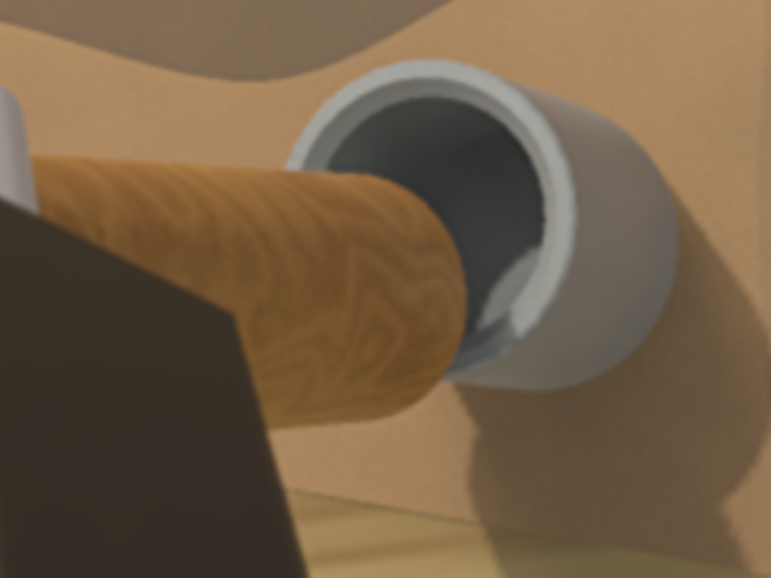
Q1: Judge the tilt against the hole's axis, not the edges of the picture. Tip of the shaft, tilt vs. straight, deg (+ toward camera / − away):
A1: 3°
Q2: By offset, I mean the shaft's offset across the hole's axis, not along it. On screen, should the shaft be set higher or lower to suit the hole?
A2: higher
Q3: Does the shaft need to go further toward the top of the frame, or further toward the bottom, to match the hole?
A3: Further toward the top
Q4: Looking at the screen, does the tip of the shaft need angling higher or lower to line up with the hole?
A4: Lower
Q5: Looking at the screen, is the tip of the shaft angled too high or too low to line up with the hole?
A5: Too high
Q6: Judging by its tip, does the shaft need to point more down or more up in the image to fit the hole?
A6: down
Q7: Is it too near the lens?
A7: No
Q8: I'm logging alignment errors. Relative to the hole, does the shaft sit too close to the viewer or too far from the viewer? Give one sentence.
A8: It sits too far from the viewer.
